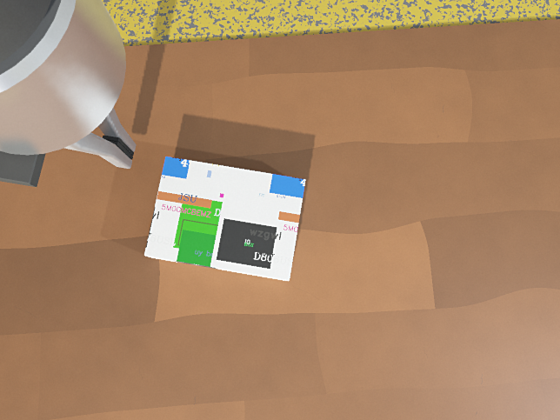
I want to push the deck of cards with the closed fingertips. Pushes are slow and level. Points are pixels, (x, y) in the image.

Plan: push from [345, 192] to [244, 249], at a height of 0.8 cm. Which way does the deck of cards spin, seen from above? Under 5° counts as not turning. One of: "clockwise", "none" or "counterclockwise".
clockwise

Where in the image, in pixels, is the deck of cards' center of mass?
[227, 219]
